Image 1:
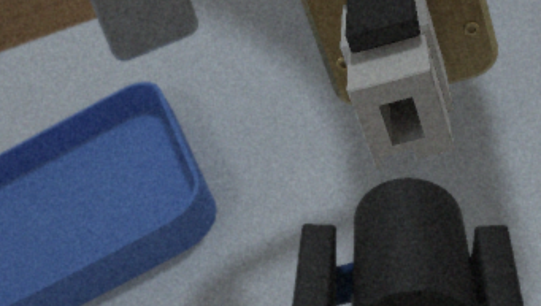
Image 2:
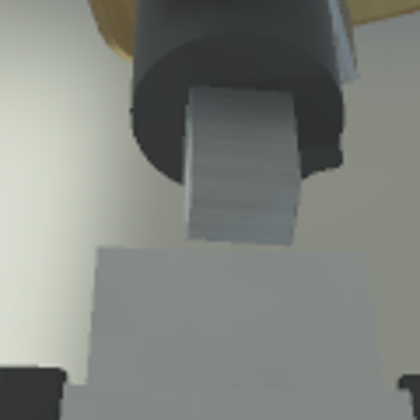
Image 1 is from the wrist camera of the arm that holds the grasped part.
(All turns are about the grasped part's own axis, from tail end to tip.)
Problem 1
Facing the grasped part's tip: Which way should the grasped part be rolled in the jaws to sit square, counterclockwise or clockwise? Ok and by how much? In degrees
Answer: 21 degrees counterclockwise

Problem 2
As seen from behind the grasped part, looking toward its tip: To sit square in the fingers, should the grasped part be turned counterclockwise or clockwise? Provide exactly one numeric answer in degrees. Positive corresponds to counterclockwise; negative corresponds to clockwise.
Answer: -21
